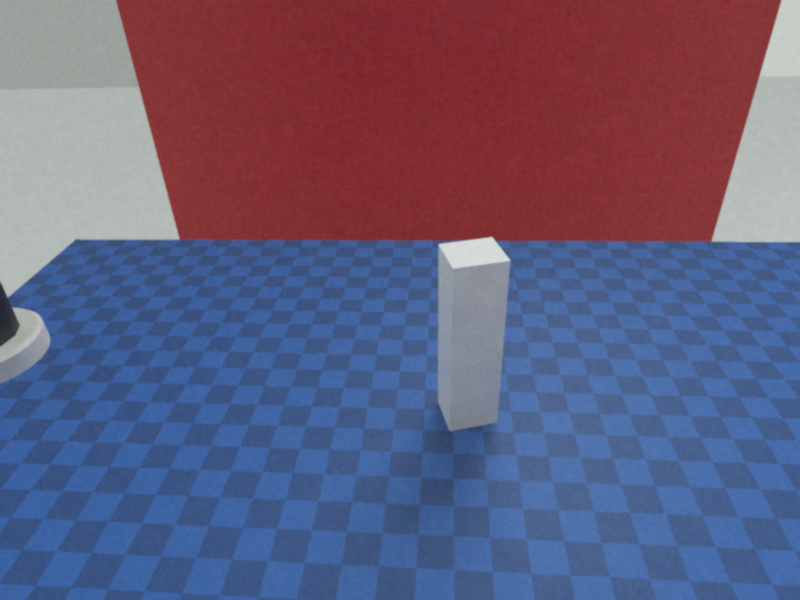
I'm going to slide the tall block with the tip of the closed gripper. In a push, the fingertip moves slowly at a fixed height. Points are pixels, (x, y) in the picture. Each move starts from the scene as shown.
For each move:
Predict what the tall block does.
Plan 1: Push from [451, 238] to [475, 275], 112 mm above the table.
It starts to tip over.
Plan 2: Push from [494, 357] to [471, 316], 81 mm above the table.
It starts to tip over.
